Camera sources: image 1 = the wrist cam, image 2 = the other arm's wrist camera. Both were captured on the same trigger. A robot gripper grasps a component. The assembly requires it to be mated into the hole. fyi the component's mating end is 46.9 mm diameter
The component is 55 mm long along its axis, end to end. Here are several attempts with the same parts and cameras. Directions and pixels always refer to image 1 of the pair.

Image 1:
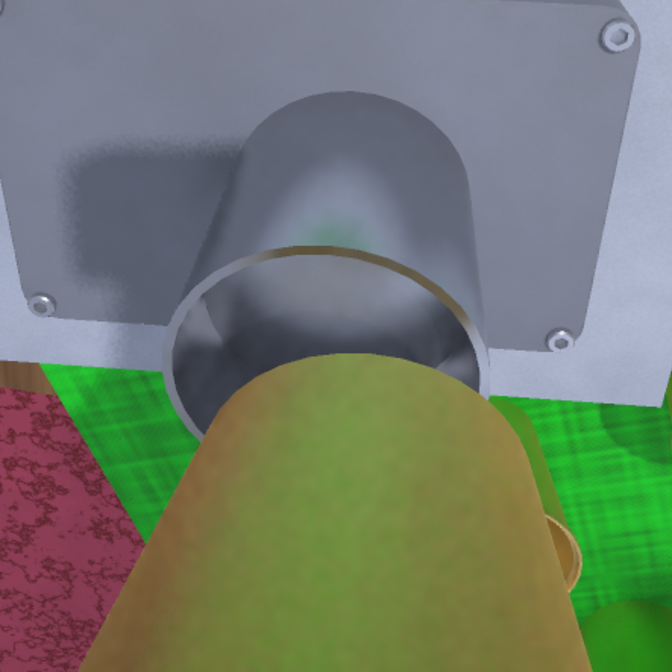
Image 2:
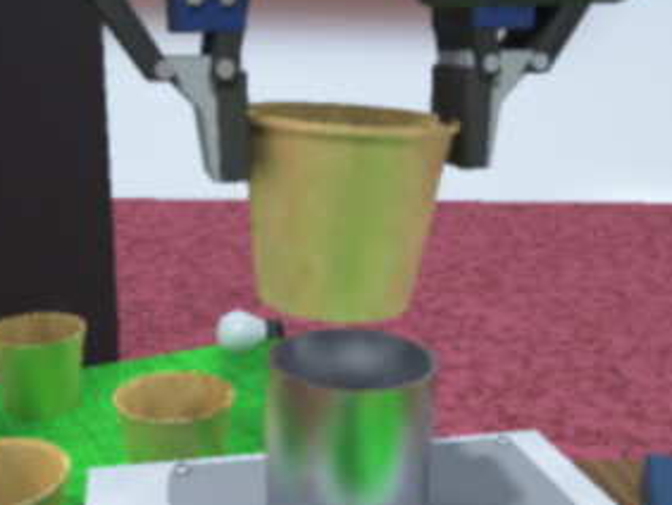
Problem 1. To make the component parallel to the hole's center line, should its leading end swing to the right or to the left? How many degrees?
Left, 1.6°
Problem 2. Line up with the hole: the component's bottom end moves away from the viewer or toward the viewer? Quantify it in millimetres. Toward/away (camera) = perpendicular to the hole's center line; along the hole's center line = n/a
Away, 3.1 mm
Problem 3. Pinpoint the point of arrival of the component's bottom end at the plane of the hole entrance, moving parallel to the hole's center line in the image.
(371, 372)
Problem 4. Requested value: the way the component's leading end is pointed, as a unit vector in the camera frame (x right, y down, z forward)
[0.09, -0.41, 0.91]

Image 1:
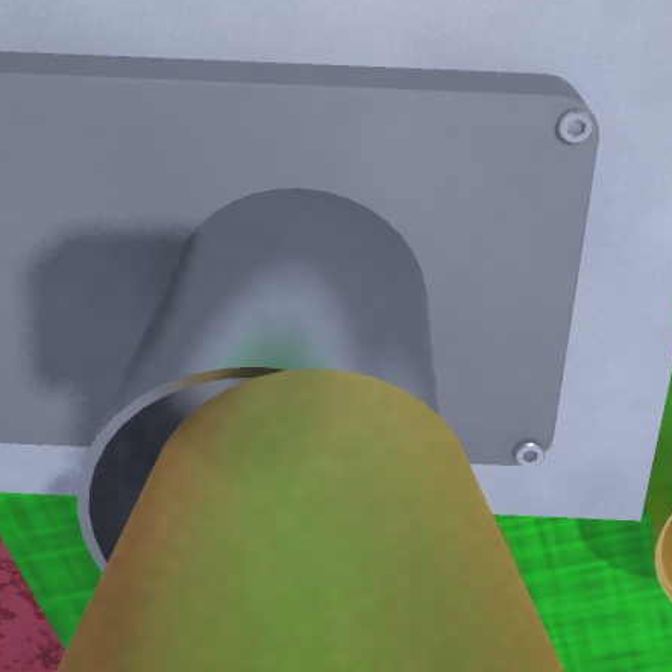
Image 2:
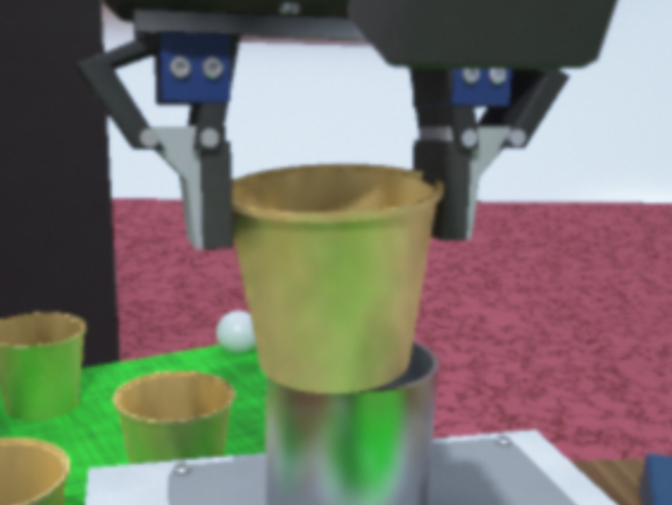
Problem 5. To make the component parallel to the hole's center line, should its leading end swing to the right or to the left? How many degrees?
Right, 3.7°
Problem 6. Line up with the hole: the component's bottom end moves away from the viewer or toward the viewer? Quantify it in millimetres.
Away, 5.8 mm
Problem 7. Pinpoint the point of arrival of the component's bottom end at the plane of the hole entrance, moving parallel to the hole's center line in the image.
(313, 496)
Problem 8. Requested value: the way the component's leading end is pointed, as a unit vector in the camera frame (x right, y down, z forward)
[-0.05, -0.30, 0.95]

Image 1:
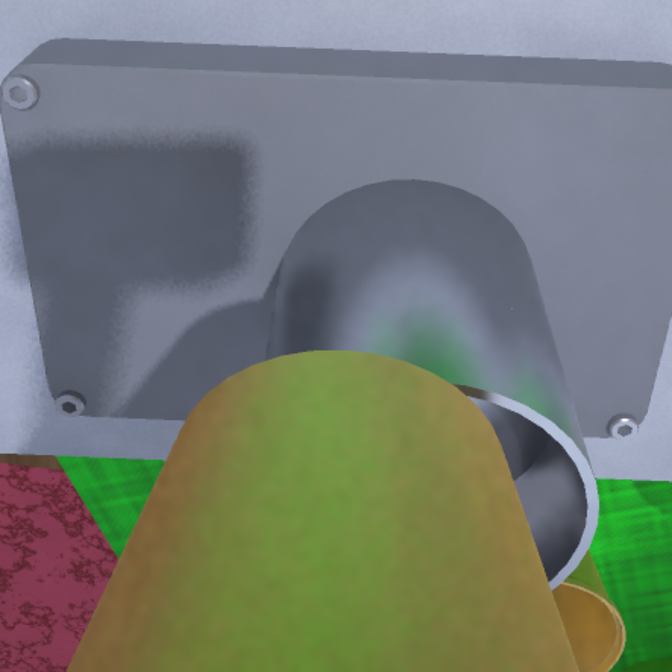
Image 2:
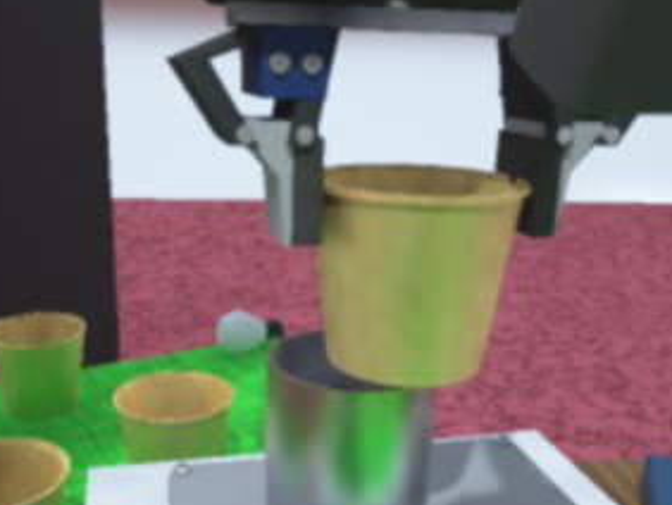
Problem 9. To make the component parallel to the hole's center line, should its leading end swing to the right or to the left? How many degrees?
0.0°
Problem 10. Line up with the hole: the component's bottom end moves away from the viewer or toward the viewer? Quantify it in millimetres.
Away, 14.0 mm
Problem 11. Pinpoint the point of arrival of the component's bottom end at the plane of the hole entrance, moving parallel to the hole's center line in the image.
(340, 452)
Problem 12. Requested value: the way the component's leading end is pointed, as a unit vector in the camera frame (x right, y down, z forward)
[0.02, -0.43, 0.90]
